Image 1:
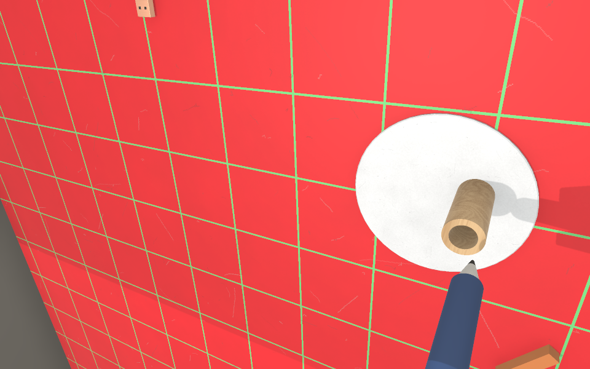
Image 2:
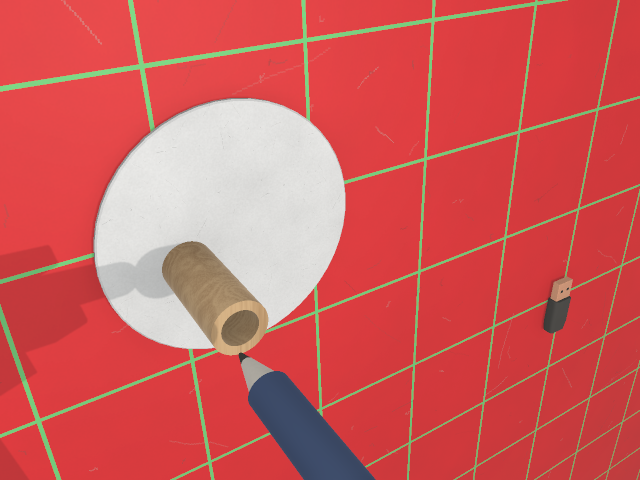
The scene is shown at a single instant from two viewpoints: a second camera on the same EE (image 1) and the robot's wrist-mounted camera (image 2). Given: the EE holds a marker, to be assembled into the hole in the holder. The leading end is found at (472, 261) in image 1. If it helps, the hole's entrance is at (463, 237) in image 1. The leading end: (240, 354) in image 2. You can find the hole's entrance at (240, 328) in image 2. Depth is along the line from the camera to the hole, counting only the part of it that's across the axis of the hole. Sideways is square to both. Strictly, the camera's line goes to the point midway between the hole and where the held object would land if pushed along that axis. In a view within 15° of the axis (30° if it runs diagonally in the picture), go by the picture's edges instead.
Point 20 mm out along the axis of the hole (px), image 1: (455, 261)
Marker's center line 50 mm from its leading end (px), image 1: (452, 343)
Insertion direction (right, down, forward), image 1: [0.47, -0.42, 0.78]
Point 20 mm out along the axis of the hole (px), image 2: (270, 364)
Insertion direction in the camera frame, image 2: [-0.52, -0.40, 0.76]
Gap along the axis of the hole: 0.0137 m
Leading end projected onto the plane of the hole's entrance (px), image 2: (221, 329)
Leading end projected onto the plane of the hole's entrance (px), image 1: (476, 244)

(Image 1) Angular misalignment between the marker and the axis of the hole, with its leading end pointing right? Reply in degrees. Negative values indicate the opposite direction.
0.0

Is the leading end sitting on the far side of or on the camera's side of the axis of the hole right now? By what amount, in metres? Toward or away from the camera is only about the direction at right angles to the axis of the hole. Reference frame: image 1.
Far side, 0.0017 m

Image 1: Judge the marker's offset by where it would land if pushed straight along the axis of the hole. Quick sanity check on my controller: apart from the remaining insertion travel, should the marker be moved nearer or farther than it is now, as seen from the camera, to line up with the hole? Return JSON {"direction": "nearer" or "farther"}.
{"direction": "nearer"}

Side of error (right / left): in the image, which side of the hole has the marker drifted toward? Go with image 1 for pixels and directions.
Right

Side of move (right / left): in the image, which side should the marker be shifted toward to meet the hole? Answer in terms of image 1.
Left

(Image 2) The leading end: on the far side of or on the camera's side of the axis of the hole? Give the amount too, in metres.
Camera's side, 0.0045 m

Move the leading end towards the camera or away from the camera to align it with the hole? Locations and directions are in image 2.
Away

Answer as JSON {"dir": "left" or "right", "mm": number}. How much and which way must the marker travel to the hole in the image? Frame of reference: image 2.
{"dir": "right", "mm": 4.8}
